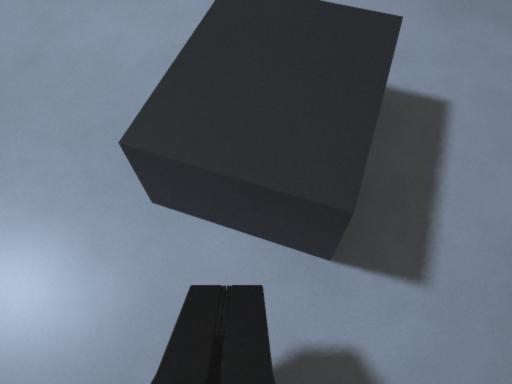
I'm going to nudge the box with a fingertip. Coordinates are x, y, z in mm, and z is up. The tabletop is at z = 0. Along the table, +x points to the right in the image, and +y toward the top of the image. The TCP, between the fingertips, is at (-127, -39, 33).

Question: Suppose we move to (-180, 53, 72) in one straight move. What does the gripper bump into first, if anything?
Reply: Nothing

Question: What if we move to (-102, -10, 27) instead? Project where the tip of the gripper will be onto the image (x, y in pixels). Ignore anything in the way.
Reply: (306, 234)
